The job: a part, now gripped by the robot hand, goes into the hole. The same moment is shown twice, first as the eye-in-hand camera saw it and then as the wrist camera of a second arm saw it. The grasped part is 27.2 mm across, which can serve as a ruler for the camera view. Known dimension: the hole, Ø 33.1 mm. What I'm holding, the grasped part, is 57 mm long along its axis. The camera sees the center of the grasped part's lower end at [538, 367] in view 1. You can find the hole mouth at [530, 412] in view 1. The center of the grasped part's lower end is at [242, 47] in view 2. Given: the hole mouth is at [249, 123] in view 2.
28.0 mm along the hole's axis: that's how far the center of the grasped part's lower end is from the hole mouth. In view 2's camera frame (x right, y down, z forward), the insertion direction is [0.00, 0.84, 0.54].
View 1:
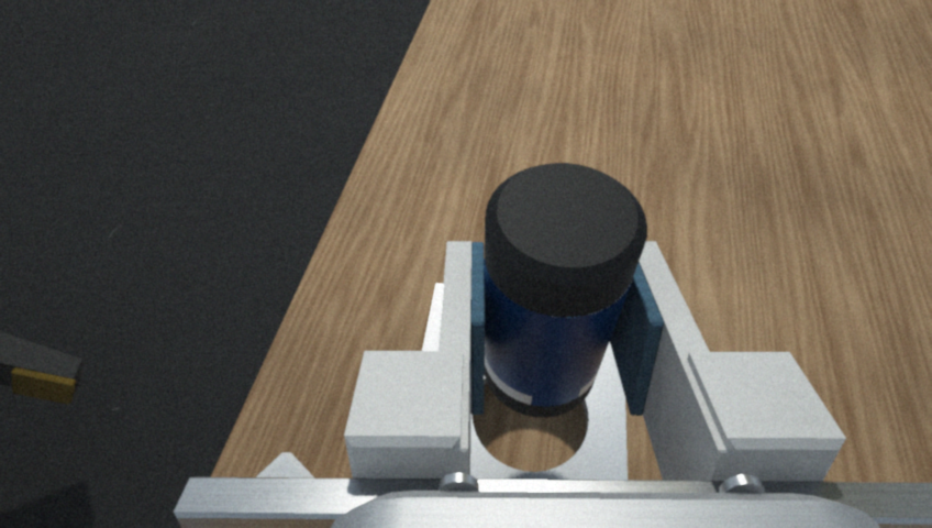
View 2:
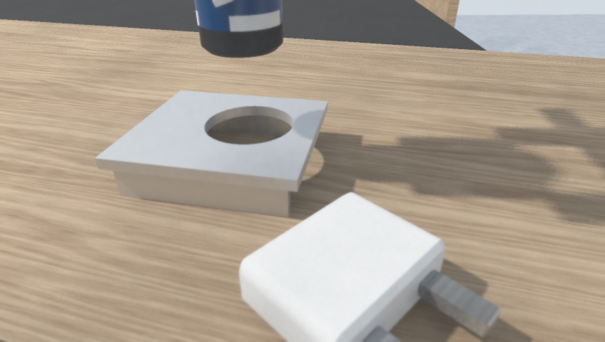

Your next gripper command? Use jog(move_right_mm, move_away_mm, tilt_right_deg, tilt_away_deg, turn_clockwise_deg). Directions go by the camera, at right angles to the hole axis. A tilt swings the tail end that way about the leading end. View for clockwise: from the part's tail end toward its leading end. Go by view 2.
jog(0.0, 0.0, 0, 0, 0)
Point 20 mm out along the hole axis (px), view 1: [535, 381]
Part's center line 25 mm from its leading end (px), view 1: [548, 313]
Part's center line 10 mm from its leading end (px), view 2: [240, 16]
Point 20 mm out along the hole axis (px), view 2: [244, 71]
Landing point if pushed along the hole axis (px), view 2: [249, 123]
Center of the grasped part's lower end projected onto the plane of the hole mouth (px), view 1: [530, 412]

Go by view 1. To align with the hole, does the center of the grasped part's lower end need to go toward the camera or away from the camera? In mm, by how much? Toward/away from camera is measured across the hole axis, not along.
0.0 mm
